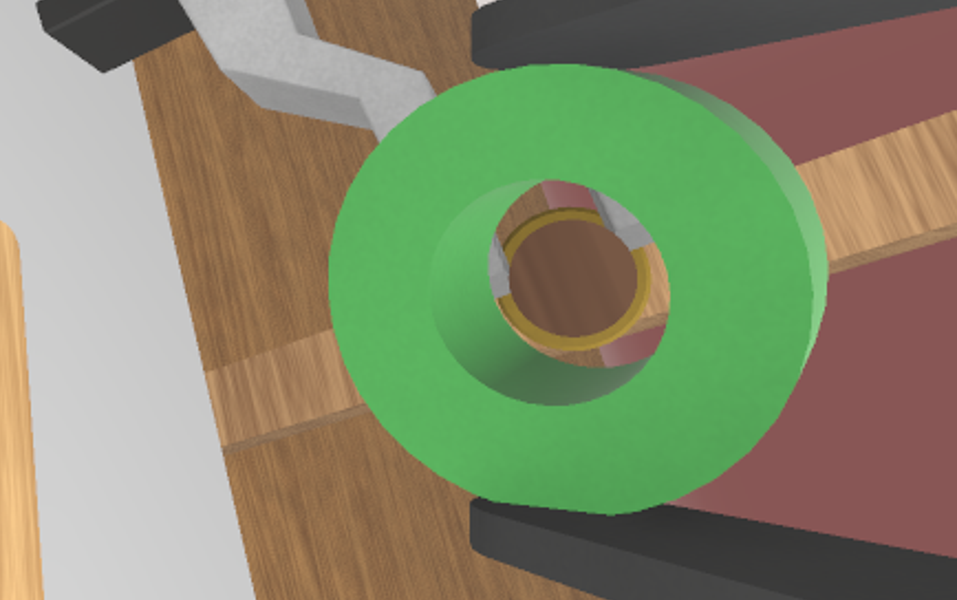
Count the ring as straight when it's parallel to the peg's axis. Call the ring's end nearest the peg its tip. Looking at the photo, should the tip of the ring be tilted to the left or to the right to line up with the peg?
To the left.

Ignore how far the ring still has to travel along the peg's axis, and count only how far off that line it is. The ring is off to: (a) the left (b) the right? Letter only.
b

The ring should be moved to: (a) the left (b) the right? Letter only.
a

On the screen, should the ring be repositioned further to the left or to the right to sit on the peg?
It should be repositioned further to the left.

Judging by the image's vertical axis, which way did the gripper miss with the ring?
Up

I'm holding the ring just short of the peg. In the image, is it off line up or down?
up

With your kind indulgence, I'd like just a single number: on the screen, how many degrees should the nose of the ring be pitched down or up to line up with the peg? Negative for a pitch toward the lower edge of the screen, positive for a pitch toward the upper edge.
-7°
